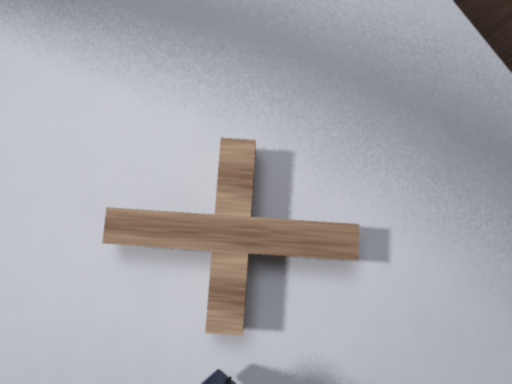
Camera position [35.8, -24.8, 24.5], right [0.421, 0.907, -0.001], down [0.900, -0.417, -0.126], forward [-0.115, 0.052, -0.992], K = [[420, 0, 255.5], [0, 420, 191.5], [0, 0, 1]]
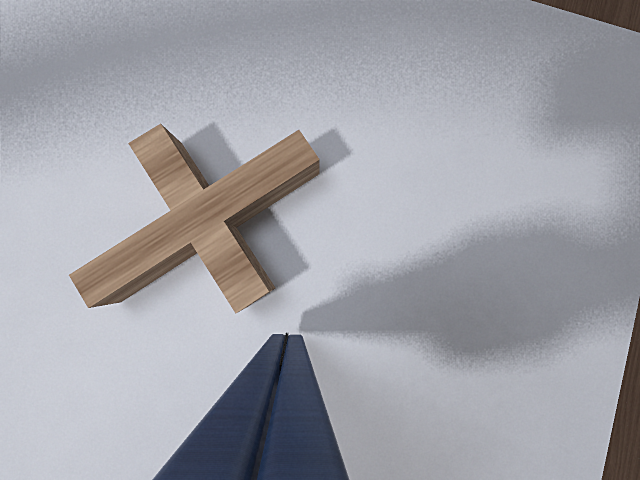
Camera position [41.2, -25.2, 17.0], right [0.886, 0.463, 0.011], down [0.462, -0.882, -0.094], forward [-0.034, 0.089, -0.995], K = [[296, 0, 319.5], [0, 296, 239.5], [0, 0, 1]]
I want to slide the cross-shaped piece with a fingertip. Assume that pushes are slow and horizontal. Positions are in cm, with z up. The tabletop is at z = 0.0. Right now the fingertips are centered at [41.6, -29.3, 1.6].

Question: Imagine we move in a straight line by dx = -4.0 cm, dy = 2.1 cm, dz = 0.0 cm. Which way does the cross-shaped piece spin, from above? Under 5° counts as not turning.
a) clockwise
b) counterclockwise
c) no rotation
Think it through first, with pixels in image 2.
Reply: The push goes from [287, 342] to [238, 269].
In image 2, it goes mostly up.
The center of mass is at [206, 219].
The push's line passes through the center of mass.
Pushing up, through the center of mass, slides it with almost no turn.
Answer: c

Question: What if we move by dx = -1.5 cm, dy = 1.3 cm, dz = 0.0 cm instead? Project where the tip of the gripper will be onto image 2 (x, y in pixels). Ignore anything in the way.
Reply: [273, 305]
